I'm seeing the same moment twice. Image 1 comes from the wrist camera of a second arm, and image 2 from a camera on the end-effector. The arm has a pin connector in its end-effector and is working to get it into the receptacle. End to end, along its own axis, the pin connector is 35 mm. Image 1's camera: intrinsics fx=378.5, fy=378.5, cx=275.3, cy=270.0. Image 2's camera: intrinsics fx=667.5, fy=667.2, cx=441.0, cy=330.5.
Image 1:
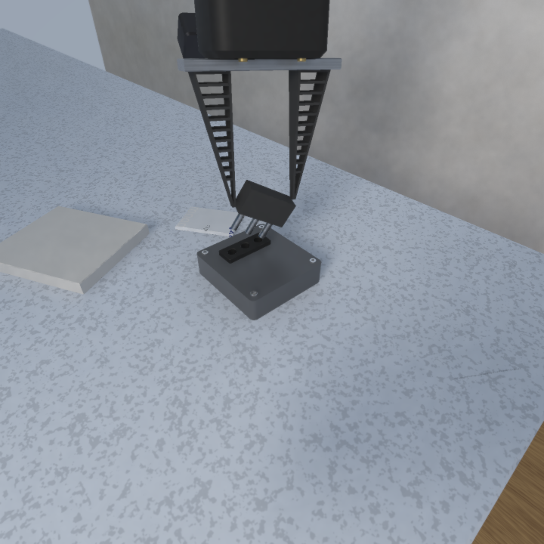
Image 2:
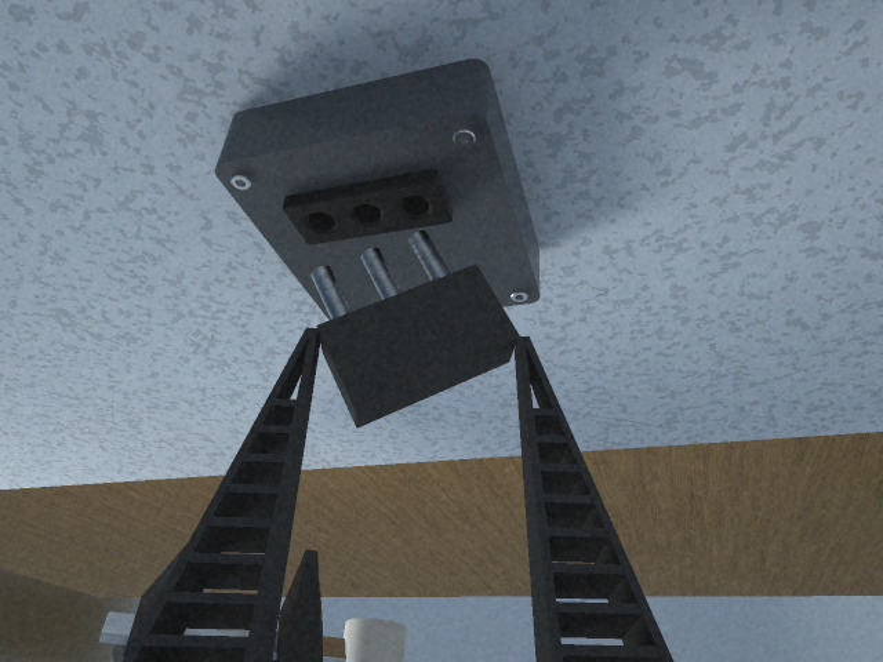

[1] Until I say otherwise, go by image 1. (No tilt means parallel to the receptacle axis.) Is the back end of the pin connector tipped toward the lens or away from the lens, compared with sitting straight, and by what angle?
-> Away from the lens, 4°
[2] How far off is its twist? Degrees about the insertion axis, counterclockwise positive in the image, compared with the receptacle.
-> -20
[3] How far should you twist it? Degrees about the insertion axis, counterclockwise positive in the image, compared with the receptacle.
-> +20
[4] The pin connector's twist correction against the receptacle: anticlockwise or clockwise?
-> The twist correction is anticlockwise.
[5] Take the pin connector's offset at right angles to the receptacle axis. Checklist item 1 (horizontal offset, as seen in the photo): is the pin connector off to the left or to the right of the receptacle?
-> Right
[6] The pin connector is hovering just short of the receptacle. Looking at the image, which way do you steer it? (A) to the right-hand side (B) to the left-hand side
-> B
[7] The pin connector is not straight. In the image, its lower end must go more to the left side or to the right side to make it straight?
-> right
